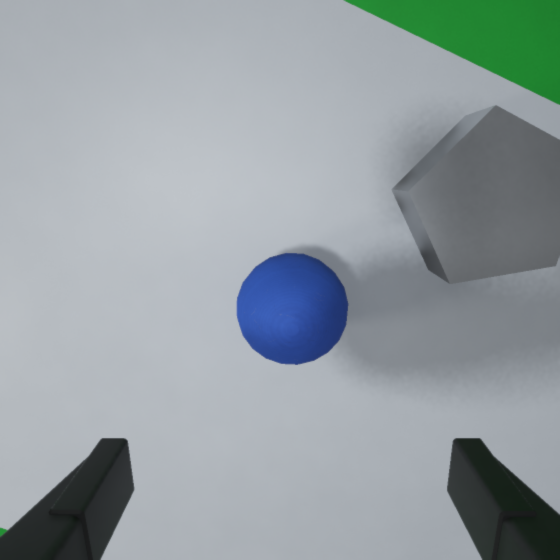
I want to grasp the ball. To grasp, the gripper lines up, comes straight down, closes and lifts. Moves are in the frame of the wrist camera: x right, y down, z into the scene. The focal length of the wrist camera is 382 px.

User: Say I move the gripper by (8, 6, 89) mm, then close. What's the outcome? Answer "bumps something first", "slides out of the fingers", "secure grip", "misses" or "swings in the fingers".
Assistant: misses
